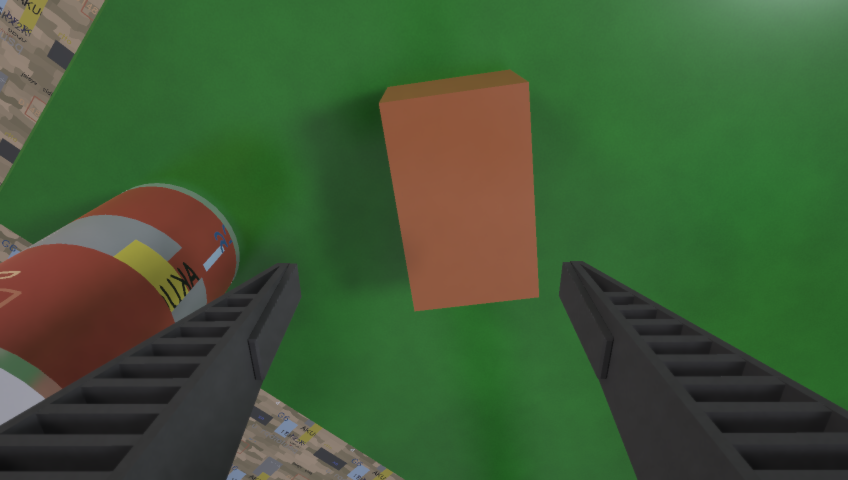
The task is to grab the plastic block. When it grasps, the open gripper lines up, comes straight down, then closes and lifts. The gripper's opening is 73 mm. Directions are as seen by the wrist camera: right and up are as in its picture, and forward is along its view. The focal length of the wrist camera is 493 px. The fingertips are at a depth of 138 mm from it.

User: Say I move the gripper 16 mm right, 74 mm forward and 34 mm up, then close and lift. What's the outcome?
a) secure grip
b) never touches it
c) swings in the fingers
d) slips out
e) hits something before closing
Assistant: a

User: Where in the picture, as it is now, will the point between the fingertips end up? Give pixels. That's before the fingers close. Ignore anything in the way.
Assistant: [464, 186]

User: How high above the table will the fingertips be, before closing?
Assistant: 15 mm
